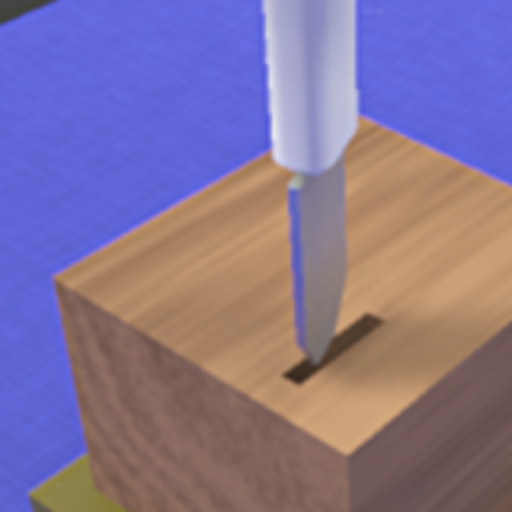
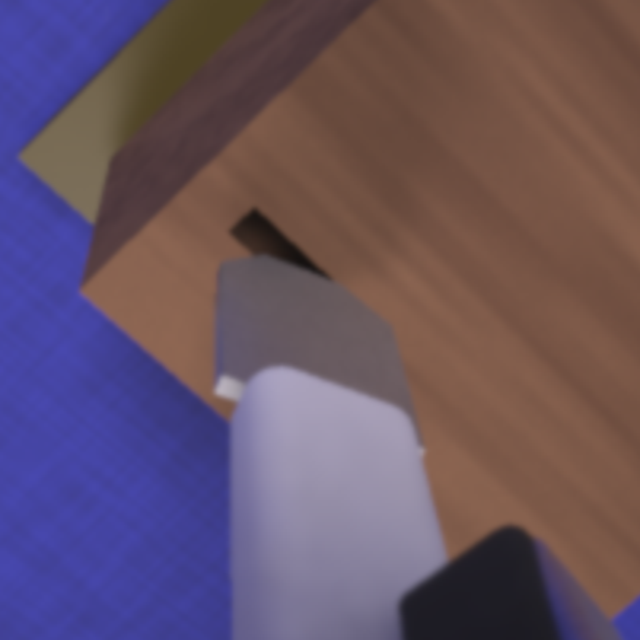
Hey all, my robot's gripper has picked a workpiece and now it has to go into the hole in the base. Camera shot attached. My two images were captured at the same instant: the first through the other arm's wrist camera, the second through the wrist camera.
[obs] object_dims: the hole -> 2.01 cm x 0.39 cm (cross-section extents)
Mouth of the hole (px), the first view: [334, 347]
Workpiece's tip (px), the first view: [324, 347]
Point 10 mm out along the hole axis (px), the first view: [333, 297]
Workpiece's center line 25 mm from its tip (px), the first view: [318, 215]
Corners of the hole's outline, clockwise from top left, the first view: [280, 375], [367, 311], [386, 321], [299, 386]
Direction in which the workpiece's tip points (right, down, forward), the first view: [-0.07, 0.75, 0.66]
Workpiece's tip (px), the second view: [301, 273]
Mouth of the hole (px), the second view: [311, 284]
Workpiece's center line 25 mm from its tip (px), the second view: [314, 370]
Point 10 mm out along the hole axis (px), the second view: [316, 320]
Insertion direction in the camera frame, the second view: [-0.11, -0.39, 0.91]
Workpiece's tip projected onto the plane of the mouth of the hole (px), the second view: [301, 269]
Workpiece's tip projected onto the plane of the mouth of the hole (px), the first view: [324, 353]

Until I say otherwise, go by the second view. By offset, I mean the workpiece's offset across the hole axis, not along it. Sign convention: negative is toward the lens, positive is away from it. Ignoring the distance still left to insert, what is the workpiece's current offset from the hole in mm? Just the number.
-1.8

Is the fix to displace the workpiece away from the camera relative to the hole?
Yes

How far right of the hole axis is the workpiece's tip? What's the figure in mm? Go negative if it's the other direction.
-0.8

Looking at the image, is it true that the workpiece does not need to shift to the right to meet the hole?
No

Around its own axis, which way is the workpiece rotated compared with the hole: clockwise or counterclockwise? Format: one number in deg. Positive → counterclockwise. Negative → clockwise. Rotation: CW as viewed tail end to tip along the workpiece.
22

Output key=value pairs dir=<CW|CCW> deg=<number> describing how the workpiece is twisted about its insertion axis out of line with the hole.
dir=CCW deg=22

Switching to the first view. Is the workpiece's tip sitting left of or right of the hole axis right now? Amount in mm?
1.6 mm left

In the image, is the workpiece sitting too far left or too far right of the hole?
Left
